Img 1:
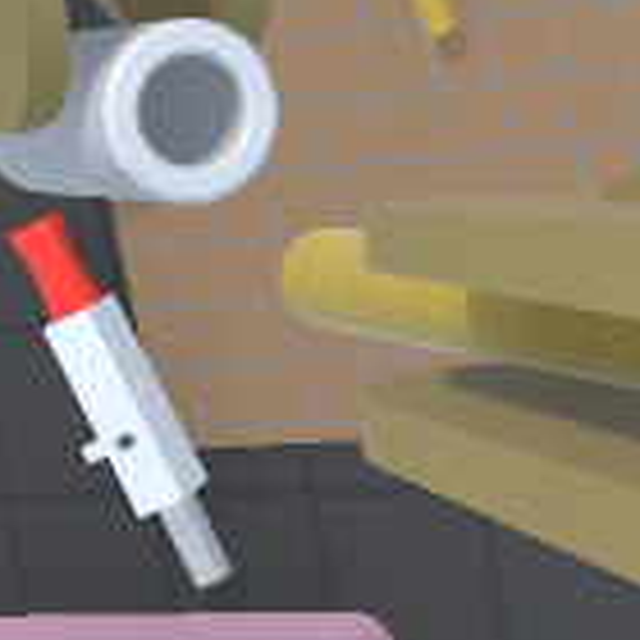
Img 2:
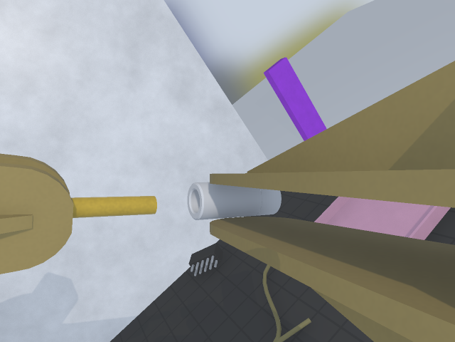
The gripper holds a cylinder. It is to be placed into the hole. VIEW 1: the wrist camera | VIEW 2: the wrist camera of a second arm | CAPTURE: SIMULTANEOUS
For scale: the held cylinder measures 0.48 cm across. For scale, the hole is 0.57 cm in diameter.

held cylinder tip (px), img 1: (325, 277)
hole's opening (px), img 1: (195, 111)
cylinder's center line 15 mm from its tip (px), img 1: (464, 297)
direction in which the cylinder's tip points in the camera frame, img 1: [-0.46, 0.01, 0.89]
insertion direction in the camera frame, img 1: [-0.47, 0.01, 0.88]
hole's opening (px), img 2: (194, 201)
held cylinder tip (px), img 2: (154, 204)
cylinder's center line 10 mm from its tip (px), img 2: (115, 206)
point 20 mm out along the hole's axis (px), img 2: (112, 205)
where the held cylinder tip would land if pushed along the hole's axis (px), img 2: (180, 203)
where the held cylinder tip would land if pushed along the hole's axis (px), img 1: (267, 269)
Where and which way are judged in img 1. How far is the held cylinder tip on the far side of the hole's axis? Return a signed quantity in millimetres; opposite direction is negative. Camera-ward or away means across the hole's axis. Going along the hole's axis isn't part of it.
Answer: 4.5
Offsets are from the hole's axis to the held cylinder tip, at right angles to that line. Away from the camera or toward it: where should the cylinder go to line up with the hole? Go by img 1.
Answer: Toward it
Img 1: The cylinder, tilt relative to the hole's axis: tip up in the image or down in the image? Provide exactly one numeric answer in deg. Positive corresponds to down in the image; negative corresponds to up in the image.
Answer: -0.3
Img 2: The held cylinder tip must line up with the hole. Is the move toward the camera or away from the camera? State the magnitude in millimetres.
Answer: 9.0 mm toward
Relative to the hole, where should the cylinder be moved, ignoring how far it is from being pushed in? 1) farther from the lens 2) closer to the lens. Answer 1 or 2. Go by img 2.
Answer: 2
